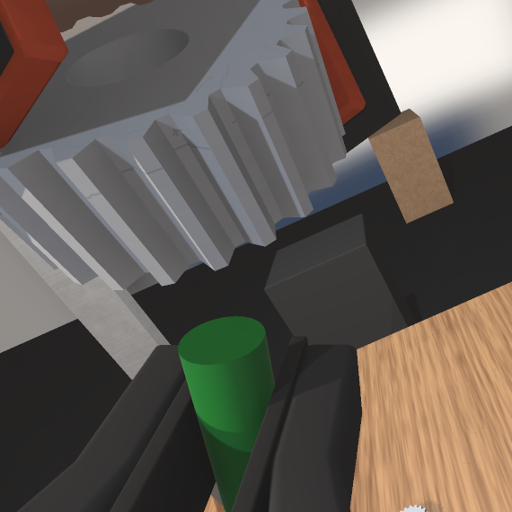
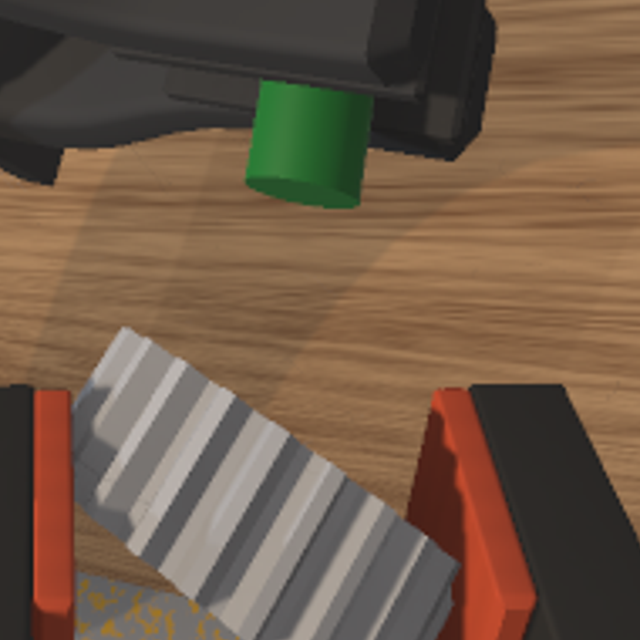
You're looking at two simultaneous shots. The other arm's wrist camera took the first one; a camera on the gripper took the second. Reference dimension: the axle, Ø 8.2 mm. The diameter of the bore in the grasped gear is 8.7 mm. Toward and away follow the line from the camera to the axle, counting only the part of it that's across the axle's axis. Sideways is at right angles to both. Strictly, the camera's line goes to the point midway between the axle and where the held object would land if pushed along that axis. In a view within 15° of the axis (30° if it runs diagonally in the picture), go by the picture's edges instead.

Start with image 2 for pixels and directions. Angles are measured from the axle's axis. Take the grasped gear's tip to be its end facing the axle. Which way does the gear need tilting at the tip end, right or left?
Left
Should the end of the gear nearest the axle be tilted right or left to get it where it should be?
left
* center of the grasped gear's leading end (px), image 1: (199, 173)
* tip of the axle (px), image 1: (222, 338)
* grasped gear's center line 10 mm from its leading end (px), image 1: (131, 60)
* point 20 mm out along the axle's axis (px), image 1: (175, 137)
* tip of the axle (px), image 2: (301, 193)
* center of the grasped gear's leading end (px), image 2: (285, 445)
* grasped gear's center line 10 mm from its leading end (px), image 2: (204, 585)
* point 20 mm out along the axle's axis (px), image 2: (254, 494)
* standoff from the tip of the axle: 16.6 mm
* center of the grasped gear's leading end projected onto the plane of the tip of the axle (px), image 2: (322, 198)
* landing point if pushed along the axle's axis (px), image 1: (234, 331)
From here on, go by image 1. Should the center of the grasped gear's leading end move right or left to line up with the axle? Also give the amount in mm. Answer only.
left, 1.2 mm
